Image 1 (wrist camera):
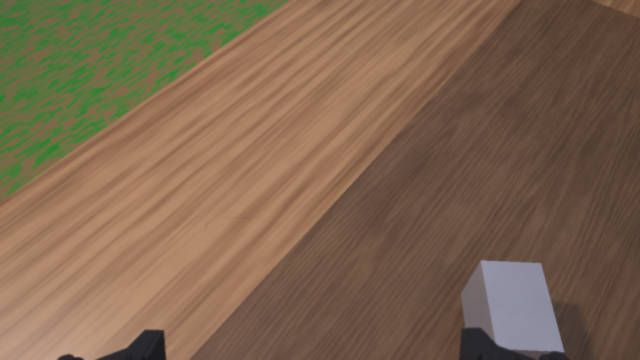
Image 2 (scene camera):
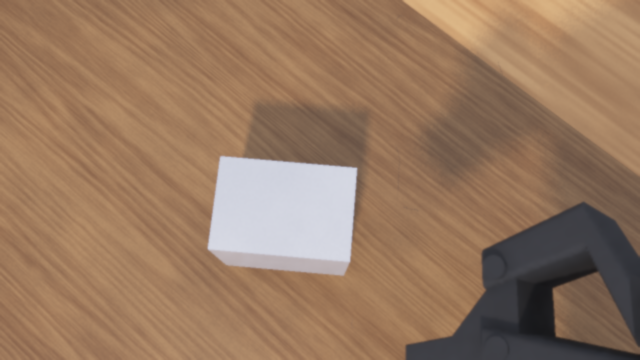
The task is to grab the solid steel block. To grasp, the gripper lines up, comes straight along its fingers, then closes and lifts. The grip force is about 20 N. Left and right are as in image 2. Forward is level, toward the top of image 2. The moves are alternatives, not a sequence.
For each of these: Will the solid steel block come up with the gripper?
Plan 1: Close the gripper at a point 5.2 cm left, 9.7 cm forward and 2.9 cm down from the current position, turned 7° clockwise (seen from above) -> No.
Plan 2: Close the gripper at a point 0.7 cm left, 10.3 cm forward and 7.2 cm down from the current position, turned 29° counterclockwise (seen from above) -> No.
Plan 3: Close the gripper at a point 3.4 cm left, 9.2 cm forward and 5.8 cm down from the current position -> Yes.
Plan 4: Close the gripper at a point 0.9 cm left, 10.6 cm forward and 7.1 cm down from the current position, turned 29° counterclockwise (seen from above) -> No.
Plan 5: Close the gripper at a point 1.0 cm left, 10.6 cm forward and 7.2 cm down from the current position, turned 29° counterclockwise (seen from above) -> No.
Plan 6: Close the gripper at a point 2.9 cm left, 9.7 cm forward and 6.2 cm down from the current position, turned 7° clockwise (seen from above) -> Yes.
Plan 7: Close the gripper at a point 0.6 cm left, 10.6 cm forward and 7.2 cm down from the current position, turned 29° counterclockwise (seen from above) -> No.
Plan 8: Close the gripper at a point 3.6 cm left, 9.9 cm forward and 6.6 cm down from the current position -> Yes.
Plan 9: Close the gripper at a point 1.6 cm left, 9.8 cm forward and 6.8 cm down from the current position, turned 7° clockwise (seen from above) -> Yes.
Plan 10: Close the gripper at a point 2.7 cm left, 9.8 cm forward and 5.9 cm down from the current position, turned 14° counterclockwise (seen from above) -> Yes.
